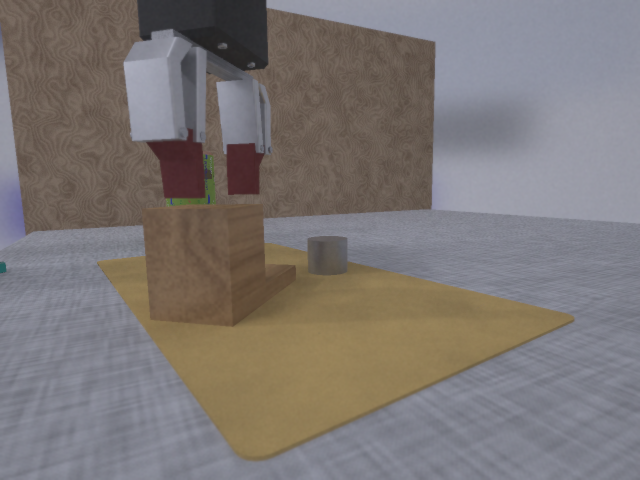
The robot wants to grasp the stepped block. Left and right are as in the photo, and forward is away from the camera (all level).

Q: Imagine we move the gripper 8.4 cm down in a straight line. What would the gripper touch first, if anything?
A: The stepped block
